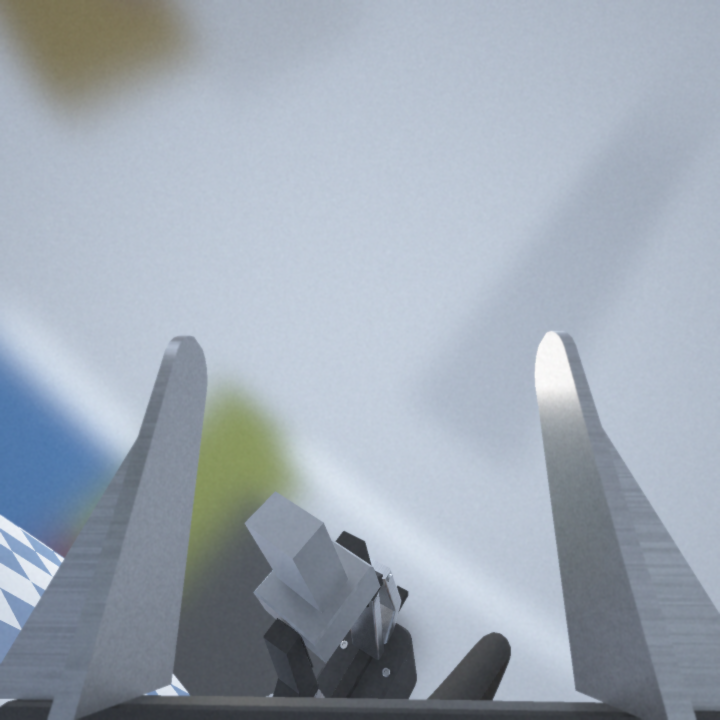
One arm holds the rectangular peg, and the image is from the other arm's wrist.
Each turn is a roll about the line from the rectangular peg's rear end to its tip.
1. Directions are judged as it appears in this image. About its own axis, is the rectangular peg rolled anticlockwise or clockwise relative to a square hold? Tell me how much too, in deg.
6 degrees clockwise
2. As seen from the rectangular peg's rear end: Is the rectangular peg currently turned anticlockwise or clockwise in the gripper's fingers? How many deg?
6 degrees anticlockwise
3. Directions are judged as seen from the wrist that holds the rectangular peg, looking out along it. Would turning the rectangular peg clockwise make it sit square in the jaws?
Yes
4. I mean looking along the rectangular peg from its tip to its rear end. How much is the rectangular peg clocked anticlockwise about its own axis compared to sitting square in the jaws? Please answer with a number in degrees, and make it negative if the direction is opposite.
-6
